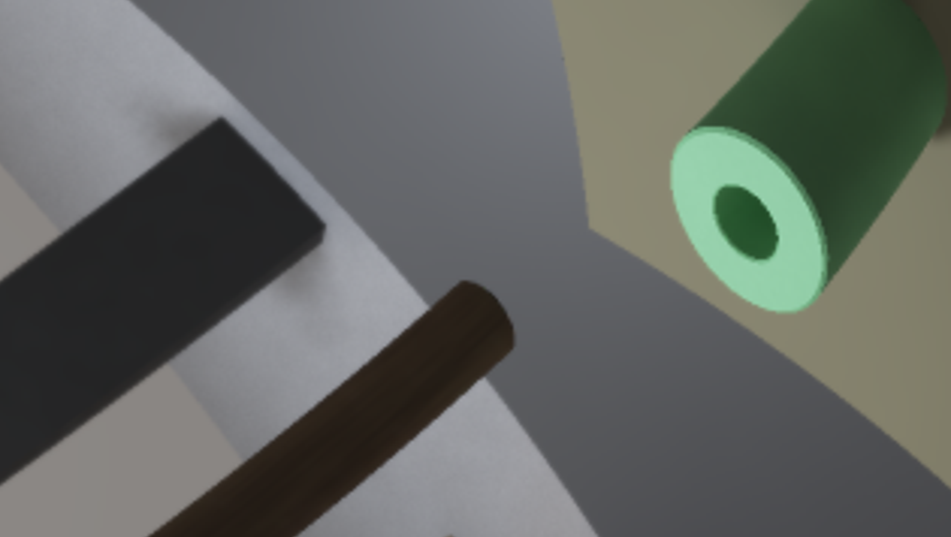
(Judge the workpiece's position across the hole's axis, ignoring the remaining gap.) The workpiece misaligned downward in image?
No
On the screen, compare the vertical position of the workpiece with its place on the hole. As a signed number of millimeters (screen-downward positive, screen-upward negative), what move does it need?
+9.5 mm
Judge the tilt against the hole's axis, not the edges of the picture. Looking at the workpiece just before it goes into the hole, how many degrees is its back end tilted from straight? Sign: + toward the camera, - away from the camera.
+1.6°
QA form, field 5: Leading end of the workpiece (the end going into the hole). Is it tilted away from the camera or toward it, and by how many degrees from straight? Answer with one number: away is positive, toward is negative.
1.6°
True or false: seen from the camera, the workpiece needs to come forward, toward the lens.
True
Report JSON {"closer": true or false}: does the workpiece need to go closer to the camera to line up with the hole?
{"closer": true}
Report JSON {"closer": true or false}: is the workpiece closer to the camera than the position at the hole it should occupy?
{"closer": false}
